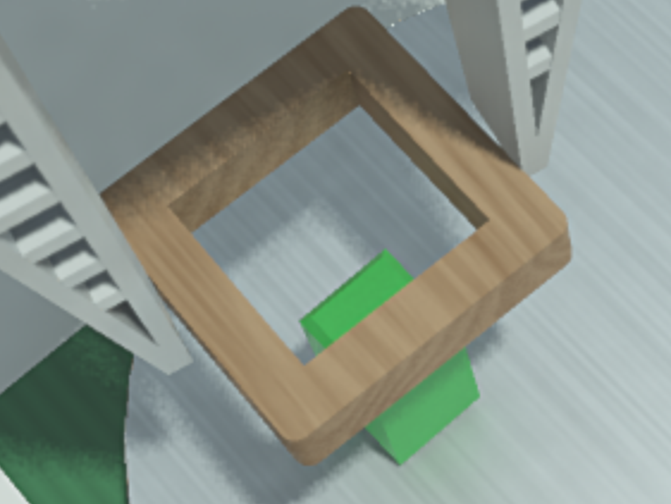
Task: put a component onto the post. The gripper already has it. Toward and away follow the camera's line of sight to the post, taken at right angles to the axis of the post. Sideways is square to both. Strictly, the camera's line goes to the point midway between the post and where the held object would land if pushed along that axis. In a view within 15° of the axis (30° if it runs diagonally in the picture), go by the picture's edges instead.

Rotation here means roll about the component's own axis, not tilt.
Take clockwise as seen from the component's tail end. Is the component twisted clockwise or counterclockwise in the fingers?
counterclockwise
